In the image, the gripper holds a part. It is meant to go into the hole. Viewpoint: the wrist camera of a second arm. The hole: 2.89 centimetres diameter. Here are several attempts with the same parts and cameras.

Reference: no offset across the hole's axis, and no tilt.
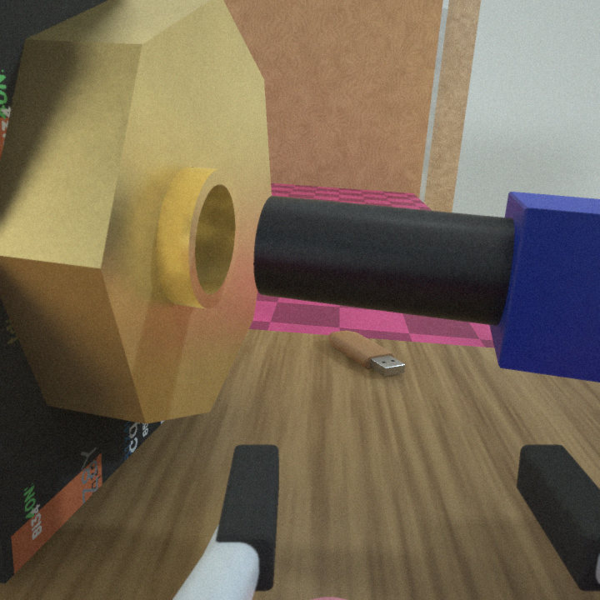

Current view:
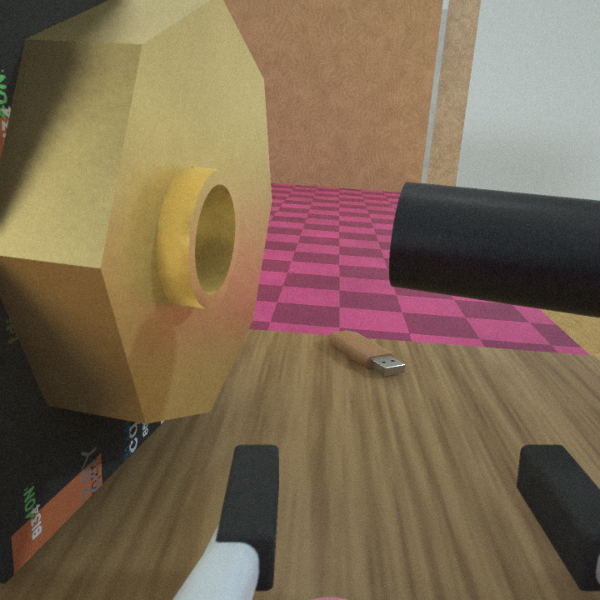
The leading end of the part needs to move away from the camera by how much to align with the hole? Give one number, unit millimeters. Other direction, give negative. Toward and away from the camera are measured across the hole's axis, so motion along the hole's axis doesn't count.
0.6
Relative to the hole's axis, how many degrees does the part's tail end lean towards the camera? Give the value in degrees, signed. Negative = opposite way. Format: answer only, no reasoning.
6
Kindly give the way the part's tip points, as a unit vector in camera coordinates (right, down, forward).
[-0.94, -0.15, 0.30]
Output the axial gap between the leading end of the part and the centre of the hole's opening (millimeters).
47.3

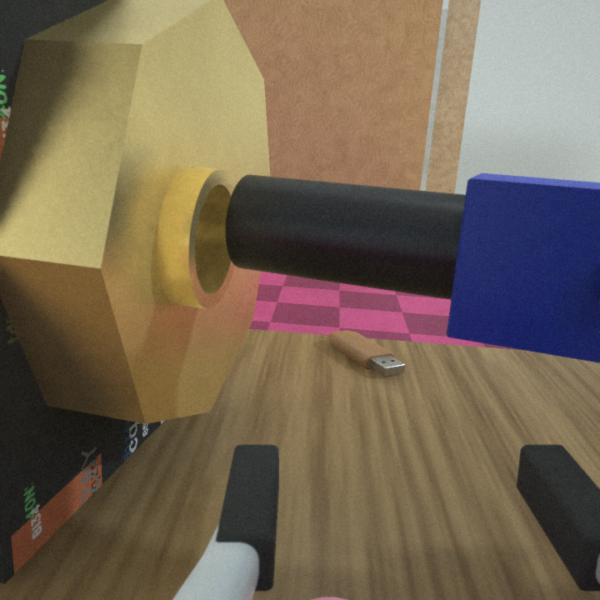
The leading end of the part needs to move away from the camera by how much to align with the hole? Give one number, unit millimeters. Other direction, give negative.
-8.8
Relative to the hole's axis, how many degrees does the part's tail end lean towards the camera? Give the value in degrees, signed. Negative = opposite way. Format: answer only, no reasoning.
7
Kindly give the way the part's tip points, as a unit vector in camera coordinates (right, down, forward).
[-0.94, -0.15, 0.32]
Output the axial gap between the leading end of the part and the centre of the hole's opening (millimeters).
4.9

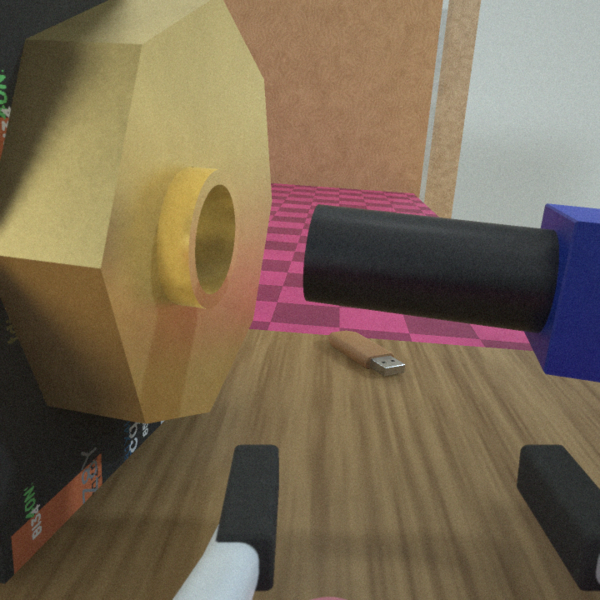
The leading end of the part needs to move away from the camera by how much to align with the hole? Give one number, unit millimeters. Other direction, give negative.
-6.1
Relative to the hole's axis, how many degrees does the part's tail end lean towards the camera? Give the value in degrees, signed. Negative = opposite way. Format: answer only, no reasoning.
-2
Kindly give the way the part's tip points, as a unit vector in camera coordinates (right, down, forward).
[-0.98, -0.13, 0.18]
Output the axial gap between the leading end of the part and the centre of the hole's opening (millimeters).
25.0

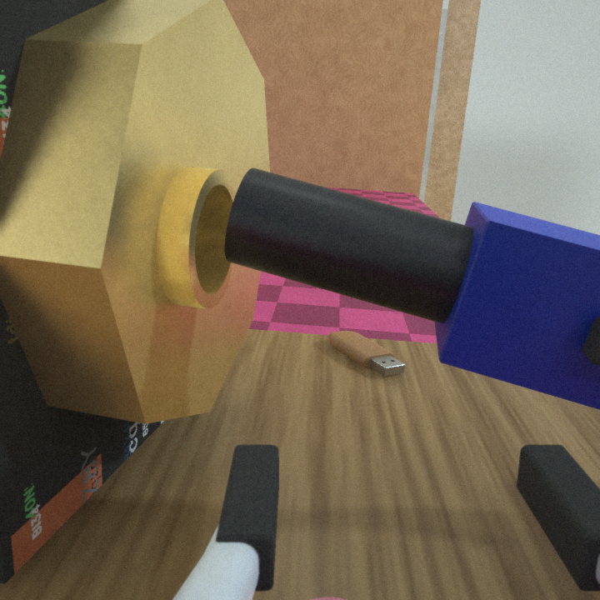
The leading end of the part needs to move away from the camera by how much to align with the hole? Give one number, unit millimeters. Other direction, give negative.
-3.8
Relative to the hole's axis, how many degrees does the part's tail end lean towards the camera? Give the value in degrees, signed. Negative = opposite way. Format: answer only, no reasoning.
-5
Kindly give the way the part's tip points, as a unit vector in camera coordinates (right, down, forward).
[-0.95, -0.28, 0.10]
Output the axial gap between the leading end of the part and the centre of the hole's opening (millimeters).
5.0

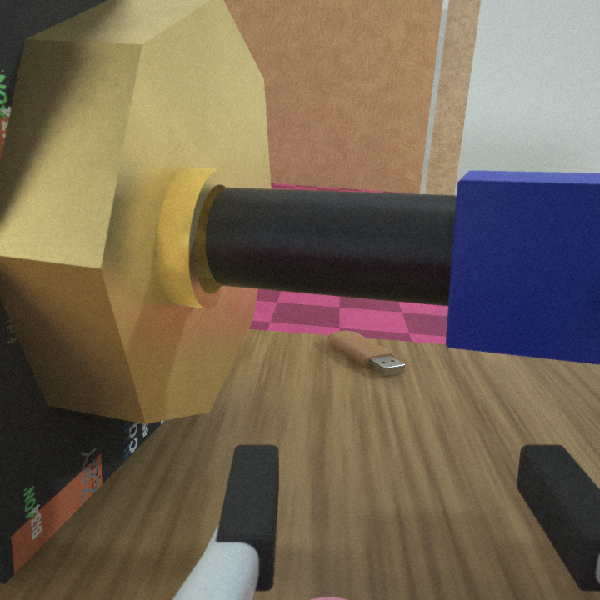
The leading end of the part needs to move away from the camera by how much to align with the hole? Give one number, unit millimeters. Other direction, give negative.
0.0
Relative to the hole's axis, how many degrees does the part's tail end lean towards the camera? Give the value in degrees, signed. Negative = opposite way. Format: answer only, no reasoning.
6
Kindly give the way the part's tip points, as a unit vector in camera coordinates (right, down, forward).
[-0.95, -0.09, 0.30]
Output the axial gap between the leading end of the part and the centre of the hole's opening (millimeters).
3.1

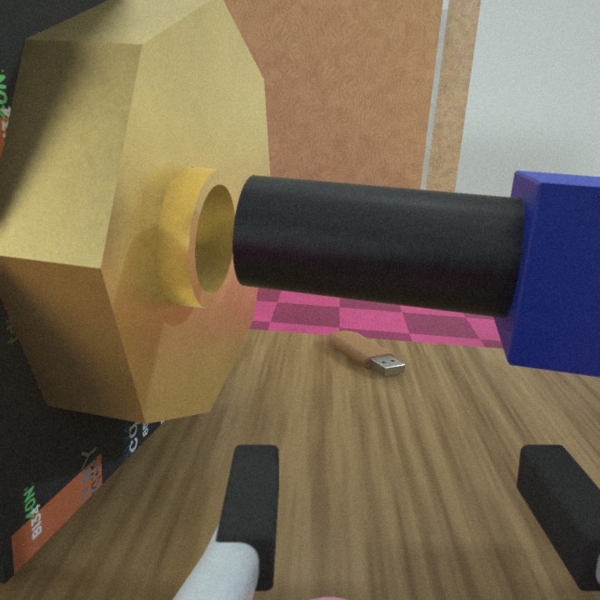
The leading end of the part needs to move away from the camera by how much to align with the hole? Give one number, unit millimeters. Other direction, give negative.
15.4
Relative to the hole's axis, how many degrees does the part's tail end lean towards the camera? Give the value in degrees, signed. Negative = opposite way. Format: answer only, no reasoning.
-1
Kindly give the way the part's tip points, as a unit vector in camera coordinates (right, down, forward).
[-0.97, -0.12, 0.19]
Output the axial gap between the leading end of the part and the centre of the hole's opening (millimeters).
13.7

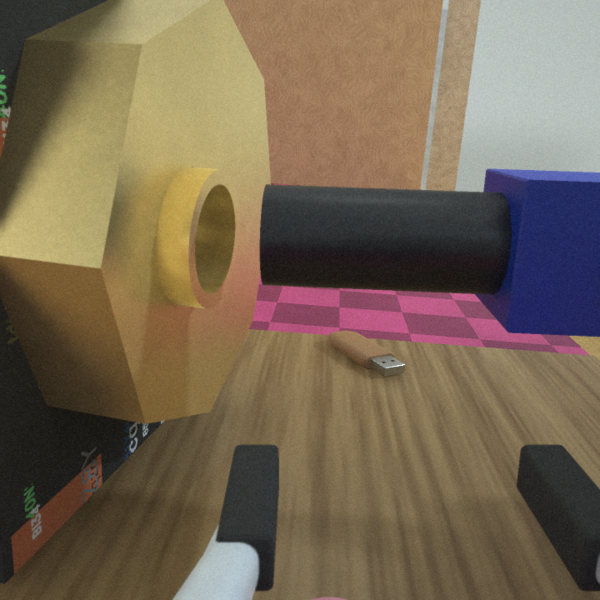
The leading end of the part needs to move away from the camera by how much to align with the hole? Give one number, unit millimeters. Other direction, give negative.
1.2
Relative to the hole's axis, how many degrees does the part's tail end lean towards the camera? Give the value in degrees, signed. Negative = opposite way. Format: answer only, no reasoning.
-10
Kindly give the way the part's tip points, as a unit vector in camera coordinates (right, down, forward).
[-1.00, -0.04, 0.04]
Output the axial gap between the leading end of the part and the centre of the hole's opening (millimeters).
13.3
